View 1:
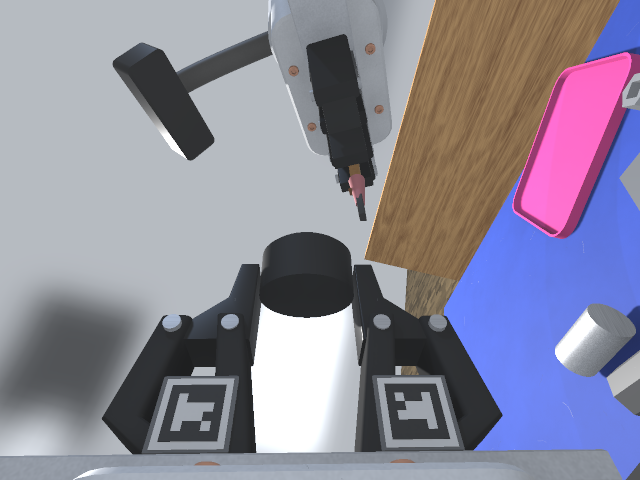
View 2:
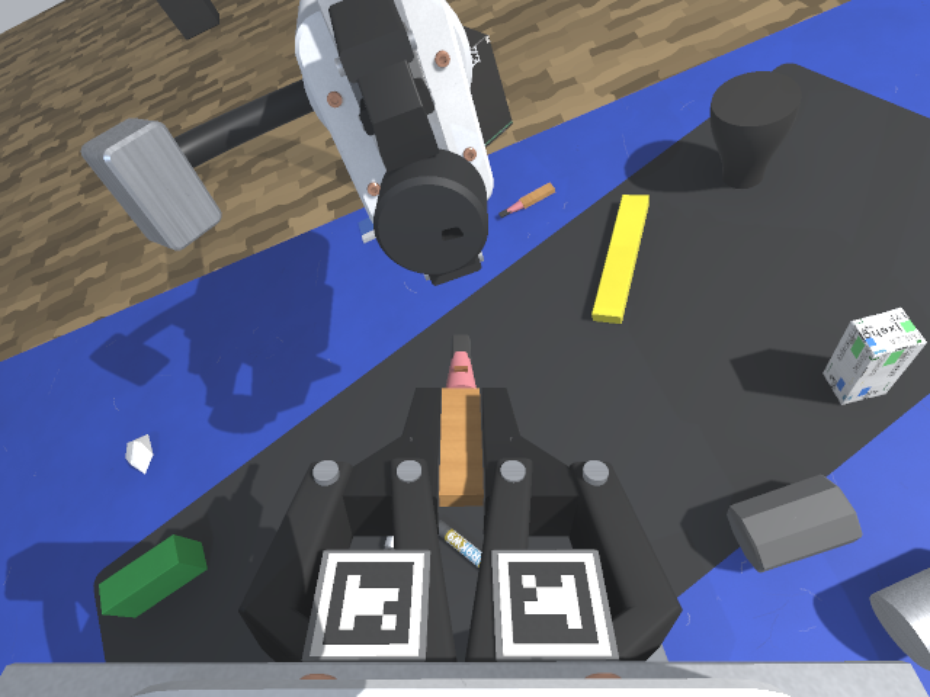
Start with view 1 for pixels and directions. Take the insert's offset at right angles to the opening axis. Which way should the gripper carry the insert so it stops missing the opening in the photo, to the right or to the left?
It should carry it to the left.
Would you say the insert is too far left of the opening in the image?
No
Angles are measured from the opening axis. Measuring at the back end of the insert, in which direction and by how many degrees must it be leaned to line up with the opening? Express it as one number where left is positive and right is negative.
-3°
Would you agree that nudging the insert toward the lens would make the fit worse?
Yes
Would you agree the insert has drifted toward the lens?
Yes
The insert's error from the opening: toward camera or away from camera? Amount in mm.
Toward camera, 0.9 mm.
